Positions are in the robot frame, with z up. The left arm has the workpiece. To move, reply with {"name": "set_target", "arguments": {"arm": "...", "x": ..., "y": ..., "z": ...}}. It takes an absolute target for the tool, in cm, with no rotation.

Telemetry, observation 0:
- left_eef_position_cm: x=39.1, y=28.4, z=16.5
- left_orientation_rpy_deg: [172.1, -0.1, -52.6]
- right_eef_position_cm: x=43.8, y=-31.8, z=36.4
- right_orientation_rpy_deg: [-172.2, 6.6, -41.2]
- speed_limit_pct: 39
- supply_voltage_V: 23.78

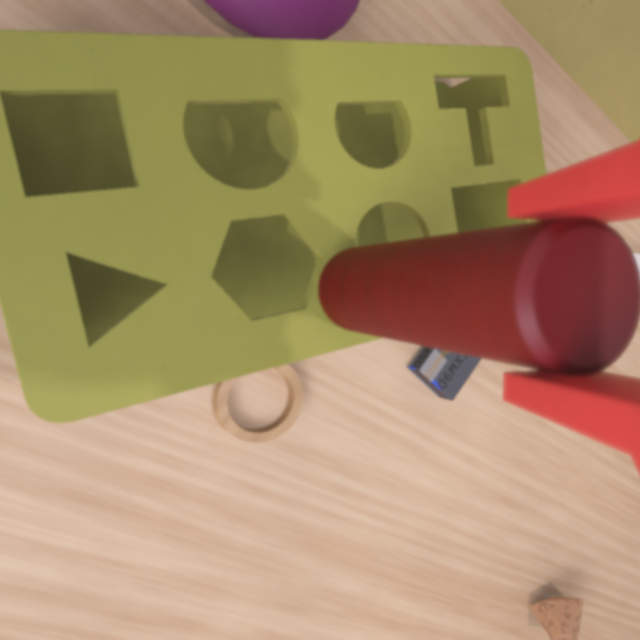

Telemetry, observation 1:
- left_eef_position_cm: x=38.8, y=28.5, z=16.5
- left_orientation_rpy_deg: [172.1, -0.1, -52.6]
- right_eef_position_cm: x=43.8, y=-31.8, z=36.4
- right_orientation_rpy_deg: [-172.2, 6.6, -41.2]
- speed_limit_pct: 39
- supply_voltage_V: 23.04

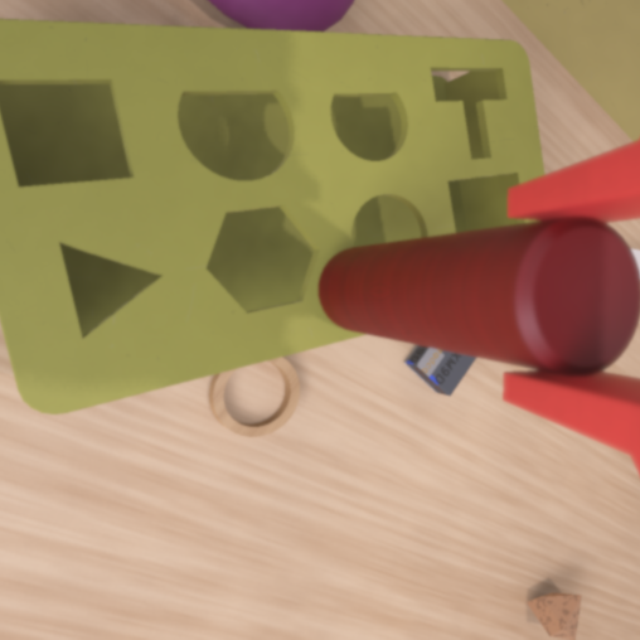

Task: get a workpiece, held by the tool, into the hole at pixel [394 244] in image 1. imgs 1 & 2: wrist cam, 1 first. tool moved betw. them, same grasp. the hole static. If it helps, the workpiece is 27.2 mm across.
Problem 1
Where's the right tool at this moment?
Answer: x=43.8, y=-31.8, z=36.4
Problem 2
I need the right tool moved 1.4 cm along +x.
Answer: {"name": "set_target", "arguments": {"arm": "right", "x": 45.2, "y": -31.8, "z": 36.4}}
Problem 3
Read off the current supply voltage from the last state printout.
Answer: 23.04 V
